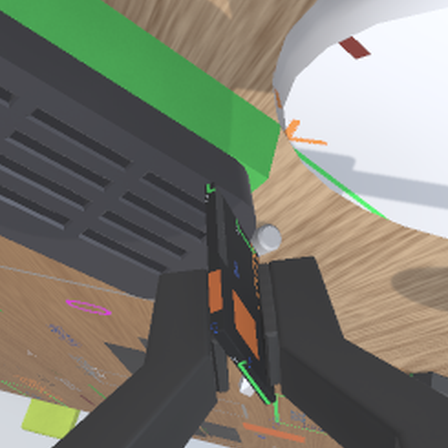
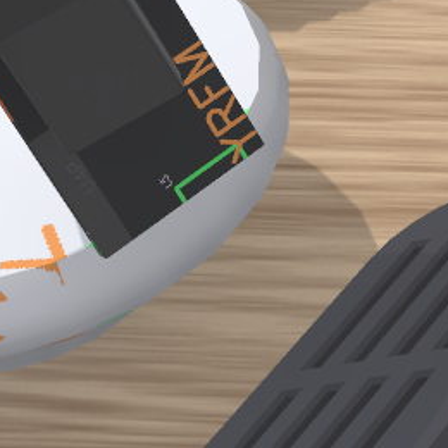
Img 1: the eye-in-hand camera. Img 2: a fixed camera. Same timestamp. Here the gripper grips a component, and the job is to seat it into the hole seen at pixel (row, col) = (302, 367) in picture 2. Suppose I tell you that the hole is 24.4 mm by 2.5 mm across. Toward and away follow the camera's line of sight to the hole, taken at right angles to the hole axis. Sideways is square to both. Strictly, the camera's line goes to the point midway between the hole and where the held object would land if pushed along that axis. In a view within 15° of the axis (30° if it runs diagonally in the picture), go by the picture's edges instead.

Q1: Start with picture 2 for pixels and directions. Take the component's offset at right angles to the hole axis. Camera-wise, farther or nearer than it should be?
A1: Farther

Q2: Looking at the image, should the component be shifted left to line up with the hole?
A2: No

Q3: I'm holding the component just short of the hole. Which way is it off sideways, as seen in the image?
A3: Left.

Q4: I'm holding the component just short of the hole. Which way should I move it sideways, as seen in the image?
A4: Right.

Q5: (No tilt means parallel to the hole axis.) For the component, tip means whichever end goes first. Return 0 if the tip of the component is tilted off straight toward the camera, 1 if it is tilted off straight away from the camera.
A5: 1

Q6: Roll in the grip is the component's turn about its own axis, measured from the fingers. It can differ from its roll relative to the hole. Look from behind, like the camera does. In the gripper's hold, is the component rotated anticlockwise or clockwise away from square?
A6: It's rotated anticlockwise by 18 degrees.

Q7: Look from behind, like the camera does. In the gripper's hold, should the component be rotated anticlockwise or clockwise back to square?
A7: It should be rotated clockwise by 18 degrees.

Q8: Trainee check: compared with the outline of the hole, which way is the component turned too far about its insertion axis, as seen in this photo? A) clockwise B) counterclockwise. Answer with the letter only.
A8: A

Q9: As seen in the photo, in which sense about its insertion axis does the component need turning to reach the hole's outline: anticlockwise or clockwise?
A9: anticlockwise
